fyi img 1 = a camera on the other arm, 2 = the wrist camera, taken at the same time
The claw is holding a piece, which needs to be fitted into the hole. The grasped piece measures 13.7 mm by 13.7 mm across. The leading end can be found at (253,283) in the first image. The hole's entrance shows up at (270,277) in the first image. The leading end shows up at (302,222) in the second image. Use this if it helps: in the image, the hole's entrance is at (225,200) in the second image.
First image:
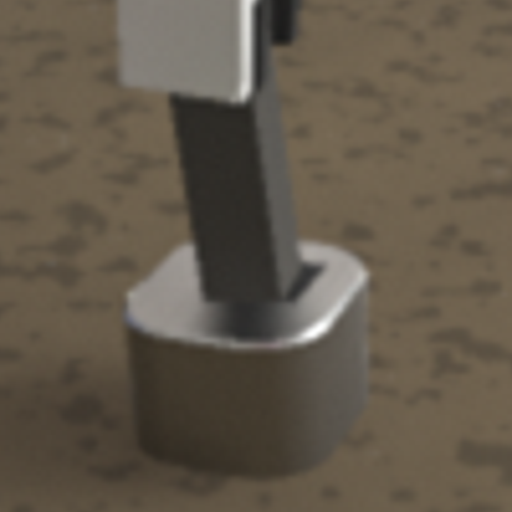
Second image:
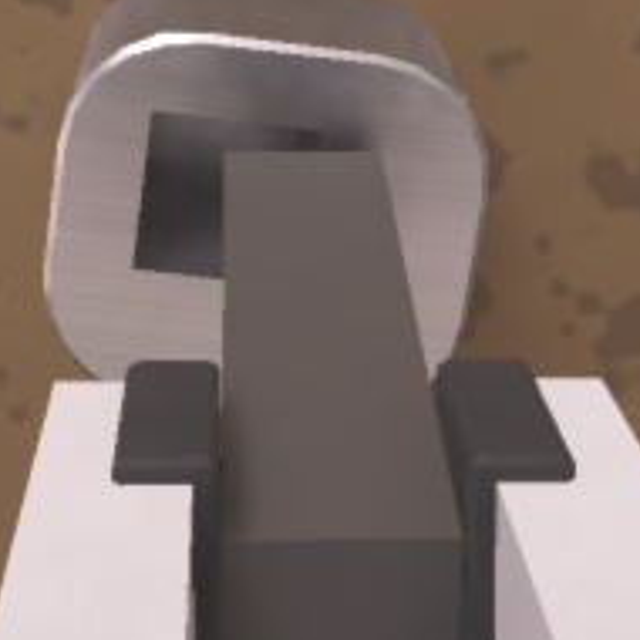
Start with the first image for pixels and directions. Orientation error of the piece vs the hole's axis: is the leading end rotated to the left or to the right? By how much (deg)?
Right, 4.8°
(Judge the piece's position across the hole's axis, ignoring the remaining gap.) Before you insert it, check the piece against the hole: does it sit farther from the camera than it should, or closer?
Closer
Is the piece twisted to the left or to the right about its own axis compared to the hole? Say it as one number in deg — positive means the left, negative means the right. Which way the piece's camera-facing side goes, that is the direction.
-7.7
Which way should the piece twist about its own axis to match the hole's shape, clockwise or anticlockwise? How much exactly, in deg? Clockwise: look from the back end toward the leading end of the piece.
Clockwise, 7.7°
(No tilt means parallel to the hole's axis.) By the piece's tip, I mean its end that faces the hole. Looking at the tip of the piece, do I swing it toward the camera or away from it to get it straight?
Away
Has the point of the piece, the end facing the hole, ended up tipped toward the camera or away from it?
Toward the camera
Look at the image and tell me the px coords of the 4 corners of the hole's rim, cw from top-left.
(247,253), (328,265), (295,303), (211,291)
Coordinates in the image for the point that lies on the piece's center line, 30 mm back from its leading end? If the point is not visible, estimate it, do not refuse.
(227,114)
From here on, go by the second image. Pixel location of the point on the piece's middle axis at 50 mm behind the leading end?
(337,613)
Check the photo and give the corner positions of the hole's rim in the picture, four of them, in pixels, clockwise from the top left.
(151,110), (321,131), (297,289), (131,269)
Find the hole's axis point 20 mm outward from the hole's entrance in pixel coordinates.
(225,295)
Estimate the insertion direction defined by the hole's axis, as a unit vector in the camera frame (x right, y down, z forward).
[0.00, -0.20, 0.98]
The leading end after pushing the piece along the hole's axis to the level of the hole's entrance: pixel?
(301,212)
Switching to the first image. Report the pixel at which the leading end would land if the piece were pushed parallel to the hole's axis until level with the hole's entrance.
(253,295)
